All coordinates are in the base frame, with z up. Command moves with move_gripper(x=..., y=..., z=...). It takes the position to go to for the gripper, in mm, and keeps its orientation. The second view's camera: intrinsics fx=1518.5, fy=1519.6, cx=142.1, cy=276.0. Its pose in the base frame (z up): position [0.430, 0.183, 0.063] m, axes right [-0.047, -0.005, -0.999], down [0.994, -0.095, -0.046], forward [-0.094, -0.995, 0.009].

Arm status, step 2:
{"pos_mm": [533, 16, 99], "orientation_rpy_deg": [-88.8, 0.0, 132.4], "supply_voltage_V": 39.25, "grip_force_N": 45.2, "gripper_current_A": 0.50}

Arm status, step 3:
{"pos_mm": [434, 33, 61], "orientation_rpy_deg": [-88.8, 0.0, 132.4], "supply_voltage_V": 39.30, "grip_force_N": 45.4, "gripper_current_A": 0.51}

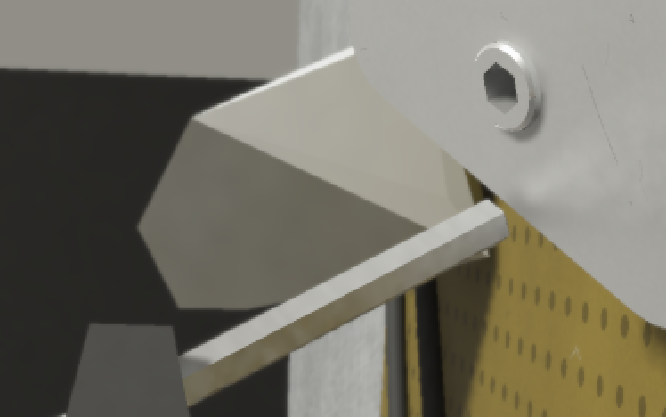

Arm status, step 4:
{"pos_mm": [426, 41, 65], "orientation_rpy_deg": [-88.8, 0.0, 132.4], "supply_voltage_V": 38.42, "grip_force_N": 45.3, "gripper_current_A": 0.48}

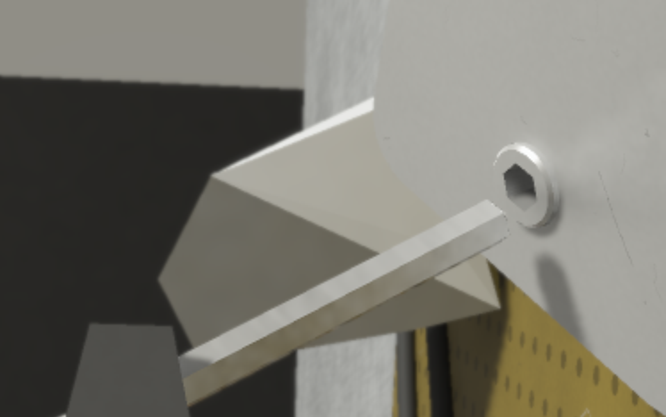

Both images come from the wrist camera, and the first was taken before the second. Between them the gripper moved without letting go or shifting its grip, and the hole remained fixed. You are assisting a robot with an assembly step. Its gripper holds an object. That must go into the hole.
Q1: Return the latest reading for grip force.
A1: 45.3 N

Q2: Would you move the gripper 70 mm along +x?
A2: move_gripper(x=496, y=41, z=65)

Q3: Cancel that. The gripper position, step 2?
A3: [533, 16, 99]

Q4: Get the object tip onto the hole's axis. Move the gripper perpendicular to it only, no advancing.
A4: move_gripper(x=424, y=42, z=65)
